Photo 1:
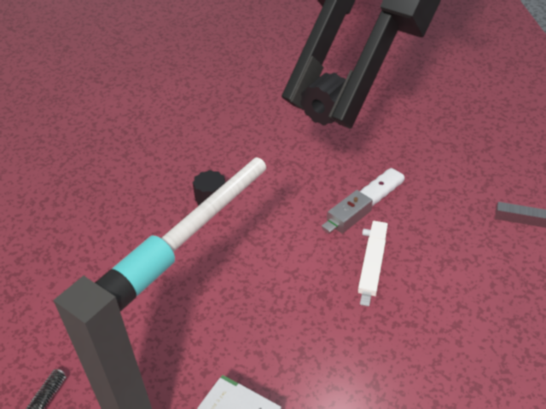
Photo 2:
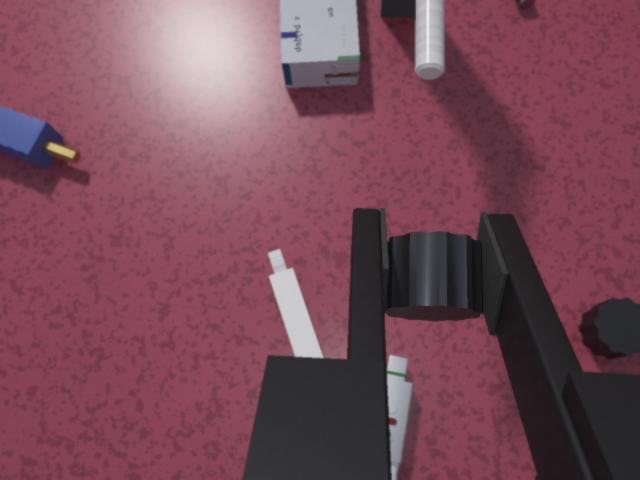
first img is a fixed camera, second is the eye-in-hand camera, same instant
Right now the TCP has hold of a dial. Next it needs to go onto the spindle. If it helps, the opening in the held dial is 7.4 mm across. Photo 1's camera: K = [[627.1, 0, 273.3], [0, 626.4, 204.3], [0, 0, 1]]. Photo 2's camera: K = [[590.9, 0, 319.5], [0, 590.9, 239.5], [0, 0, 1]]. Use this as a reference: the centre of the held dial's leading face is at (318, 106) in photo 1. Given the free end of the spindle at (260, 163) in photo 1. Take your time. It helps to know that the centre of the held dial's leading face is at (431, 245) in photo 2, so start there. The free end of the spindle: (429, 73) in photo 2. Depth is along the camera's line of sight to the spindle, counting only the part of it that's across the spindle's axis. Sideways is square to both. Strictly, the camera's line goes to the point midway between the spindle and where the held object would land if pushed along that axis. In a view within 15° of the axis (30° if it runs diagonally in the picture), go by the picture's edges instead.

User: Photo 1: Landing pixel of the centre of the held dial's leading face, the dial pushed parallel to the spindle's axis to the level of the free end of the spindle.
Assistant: (260, 156)

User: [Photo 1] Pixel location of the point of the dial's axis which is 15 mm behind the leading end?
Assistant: (335, 91)

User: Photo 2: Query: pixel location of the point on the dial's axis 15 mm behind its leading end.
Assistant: (431, 313)

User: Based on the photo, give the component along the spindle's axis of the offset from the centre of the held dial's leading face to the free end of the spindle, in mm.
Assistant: 45 mm

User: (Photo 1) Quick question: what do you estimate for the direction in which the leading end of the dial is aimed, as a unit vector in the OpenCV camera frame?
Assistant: [-0.60, 0.57, -0.57]

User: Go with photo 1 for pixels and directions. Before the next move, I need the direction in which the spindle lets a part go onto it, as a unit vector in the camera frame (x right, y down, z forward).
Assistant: [-0.60, 0.57, -0.57]

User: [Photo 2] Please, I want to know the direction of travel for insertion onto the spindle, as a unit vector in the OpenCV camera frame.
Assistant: [0.05, -0.96, 0.28]

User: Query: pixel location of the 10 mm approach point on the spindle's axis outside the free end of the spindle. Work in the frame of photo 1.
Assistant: (274, 151)

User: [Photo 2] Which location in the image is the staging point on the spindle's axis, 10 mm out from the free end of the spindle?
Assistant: (429, 110)

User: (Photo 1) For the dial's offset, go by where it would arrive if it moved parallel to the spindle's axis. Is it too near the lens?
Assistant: Yes

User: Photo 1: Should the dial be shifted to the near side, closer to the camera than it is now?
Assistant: No

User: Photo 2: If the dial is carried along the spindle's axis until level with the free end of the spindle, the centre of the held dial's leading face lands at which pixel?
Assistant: (431, 63)

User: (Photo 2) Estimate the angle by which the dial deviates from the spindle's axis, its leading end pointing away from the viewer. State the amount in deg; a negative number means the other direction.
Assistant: 0
